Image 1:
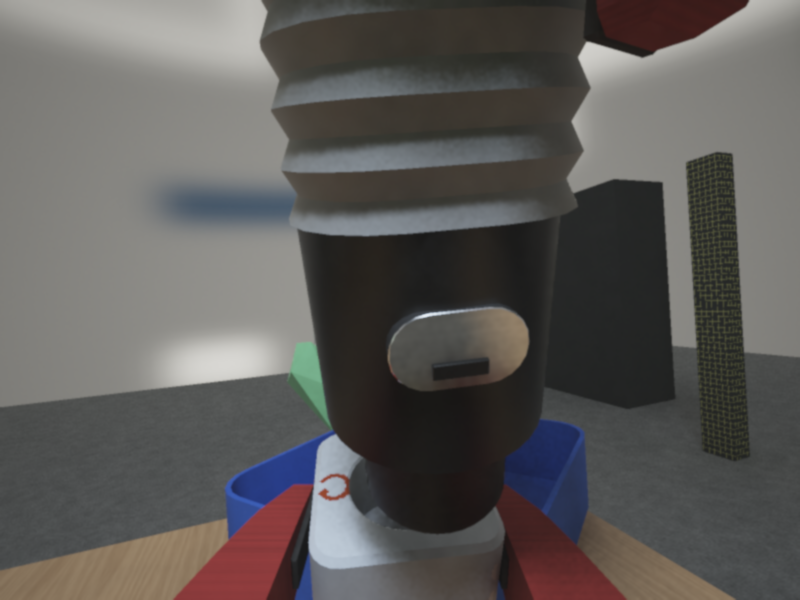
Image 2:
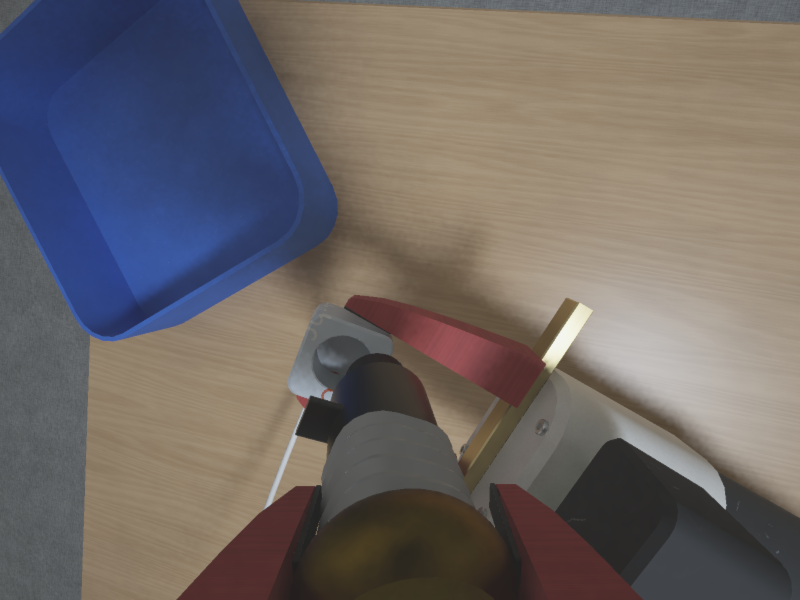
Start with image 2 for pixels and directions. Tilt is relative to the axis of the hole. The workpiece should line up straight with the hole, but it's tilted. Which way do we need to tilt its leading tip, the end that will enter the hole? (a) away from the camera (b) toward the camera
a

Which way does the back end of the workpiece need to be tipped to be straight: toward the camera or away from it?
The back end needs to be tipped toward the camera.

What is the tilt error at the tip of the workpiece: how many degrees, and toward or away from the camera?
6° toward the camera

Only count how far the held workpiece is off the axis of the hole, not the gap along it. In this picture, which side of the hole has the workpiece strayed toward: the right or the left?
It has strayed toward the right.

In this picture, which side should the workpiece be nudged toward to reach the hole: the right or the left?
It should be nudged toward the left.

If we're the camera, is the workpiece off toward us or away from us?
away from us

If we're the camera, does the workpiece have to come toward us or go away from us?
toward us

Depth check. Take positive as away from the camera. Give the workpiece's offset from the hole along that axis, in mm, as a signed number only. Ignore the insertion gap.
+1.2

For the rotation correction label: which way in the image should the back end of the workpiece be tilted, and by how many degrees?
Left, 2°
